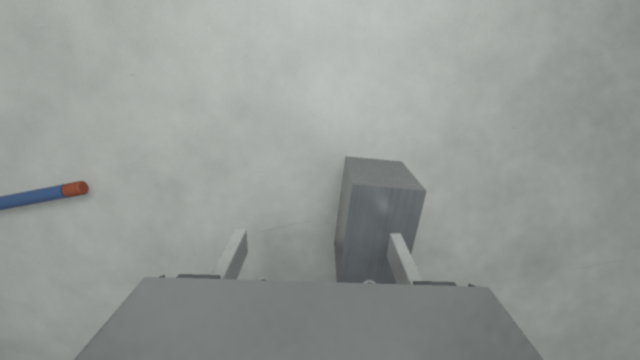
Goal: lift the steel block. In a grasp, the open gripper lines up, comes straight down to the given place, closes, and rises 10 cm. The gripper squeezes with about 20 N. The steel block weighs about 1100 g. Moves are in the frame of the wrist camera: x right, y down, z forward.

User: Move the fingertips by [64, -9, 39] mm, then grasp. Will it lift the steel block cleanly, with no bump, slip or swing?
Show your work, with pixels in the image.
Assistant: Open fingertips: [361, 214] and [473, 217]
Their height above the table: 22 mm
Way in: a finger hits the steel block at [367, 227].
Answer: No
